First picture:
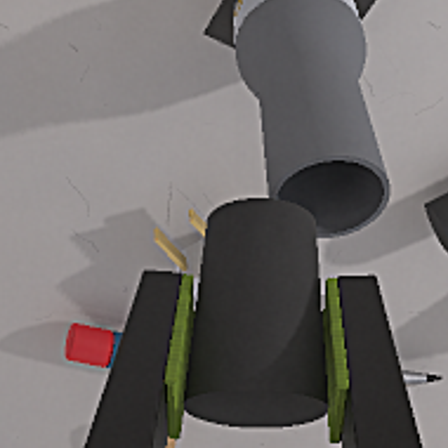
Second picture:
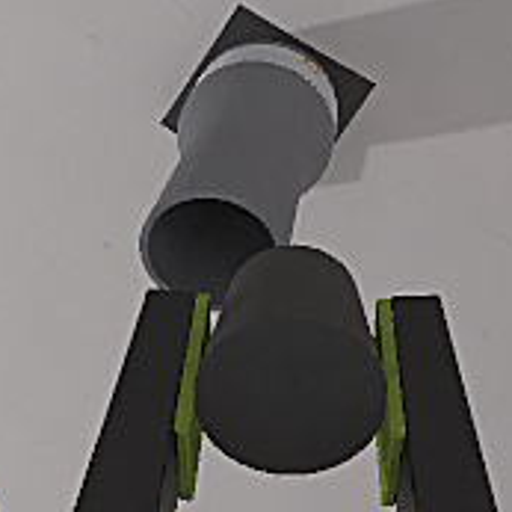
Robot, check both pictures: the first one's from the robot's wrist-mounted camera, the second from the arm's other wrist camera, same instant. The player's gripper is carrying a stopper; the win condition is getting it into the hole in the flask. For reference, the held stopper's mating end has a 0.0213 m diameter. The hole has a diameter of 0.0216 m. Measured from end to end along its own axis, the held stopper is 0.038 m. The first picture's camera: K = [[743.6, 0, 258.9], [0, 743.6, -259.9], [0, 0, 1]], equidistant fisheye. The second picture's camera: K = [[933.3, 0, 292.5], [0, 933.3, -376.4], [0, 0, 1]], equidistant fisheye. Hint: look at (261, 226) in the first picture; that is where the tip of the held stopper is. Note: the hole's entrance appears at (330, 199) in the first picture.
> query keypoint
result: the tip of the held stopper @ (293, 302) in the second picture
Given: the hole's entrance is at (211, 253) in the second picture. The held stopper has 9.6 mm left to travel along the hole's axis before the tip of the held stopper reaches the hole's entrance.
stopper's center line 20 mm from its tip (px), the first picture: (258, 319)
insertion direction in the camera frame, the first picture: [-0.05, -0.16, 0.99]
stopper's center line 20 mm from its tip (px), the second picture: (292, 348)
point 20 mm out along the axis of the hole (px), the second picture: (188, 313)
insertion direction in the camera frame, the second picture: [0.09, 0.18, 0.98]
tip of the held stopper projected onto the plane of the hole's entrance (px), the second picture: (298, 274)
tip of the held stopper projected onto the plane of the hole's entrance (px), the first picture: (258, 192)
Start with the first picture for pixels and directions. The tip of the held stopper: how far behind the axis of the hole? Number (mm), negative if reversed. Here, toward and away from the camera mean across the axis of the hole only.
-4.7
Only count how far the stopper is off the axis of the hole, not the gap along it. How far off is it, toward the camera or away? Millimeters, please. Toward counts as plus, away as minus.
+4.7 mm
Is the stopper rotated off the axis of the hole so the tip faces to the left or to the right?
right
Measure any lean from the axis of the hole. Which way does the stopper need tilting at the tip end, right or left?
Left
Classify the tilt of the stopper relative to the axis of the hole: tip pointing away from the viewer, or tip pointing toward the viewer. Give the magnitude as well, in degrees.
12 degrees toward
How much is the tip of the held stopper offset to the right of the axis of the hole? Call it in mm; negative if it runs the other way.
-13.7
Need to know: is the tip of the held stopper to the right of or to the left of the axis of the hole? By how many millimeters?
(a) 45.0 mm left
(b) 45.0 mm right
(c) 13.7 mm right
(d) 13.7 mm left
d
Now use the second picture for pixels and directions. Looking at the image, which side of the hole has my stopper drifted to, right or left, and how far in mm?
Right, 14.5 mm
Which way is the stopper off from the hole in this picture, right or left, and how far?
Right, 14.5 mm
